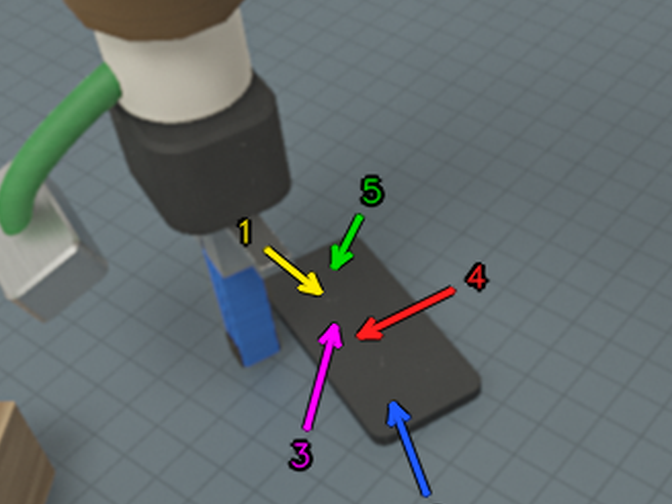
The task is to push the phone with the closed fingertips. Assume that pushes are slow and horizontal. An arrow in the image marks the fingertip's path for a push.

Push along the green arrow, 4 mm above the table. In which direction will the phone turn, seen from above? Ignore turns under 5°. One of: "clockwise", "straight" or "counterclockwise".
counterclockwise
